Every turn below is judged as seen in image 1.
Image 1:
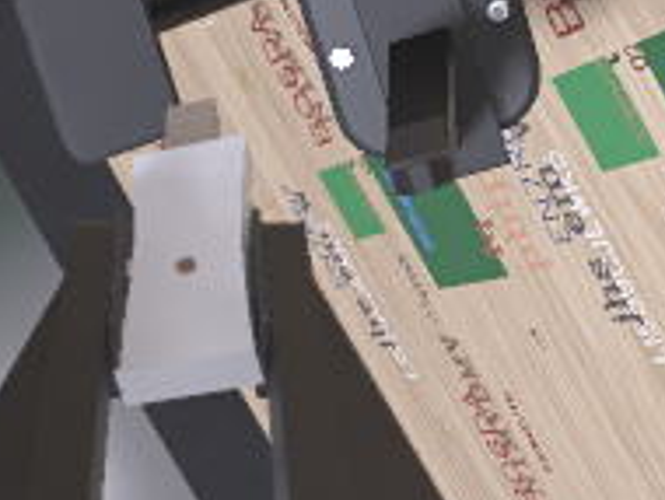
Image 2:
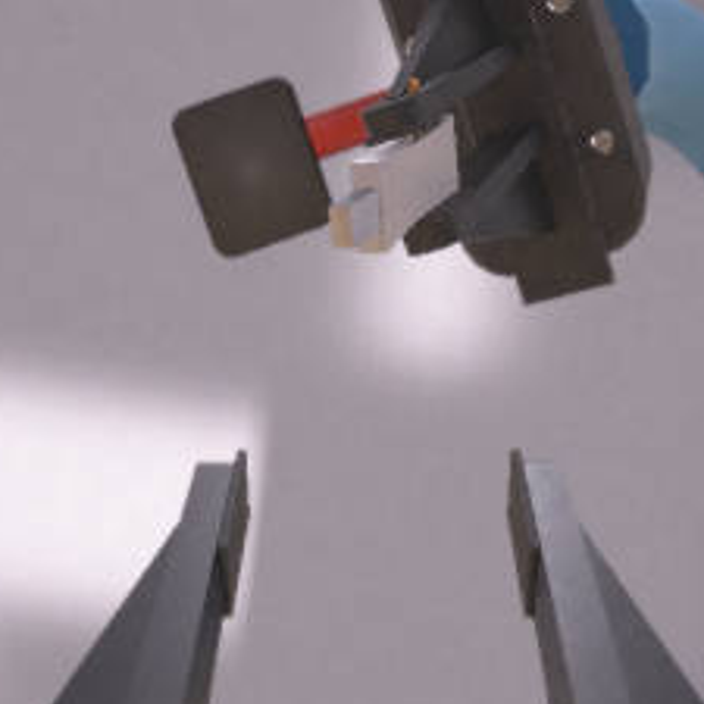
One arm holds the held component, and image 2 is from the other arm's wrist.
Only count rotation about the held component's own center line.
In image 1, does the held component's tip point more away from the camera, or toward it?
away

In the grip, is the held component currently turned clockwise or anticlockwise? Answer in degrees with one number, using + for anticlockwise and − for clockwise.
14
